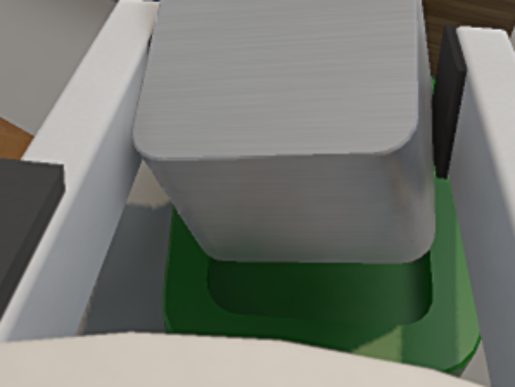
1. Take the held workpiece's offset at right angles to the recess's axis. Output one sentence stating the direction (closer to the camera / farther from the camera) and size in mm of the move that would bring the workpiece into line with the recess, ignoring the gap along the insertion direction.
Move it 1 mm closer to the camera.

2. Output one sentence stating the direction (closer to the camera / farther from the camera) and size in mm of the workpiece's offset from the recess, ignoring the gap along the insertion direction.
The workpiece is 1 mm farther from the camera.

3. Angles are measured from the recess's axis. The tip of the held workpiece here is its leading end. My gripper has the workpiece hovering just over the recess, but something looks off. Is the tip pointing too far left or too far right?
Too far right.

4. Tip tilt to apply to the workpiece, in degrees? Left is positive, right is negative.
+13.5°

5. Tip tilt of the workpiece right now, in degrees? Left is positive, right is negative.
-13.5°

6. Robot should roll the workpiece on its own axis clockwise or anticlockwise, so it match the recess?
anticlockwise

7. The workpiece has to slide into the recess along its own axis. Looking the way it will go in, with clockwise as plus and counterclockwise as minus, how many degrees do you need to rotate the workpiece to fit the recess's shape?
-3.1°

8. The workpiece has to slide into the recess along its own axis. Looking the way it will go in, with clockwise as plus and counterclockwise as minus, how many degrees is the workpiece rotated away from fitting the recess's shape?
+3.1°

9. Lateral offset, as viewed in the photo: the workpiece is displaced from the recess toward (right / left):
Left
